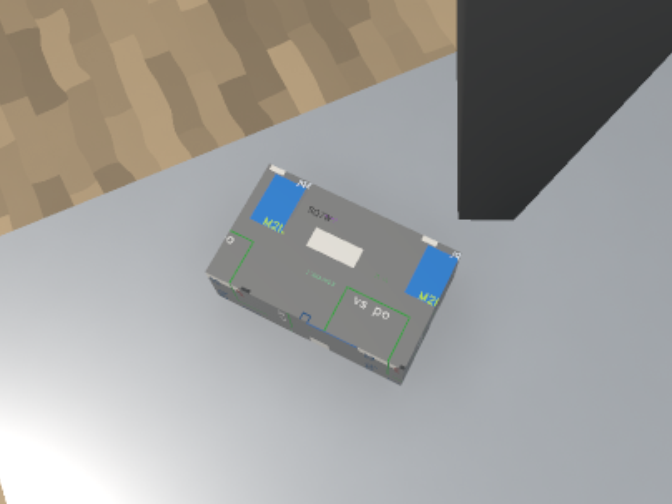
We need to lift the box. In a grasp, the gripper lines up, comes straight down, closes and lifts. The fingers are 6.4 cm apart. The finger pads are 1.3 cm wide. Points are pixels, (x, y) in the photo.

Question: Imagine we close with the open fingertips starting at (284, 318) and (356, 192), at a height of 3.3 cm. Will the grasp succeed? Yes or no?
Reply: Yes
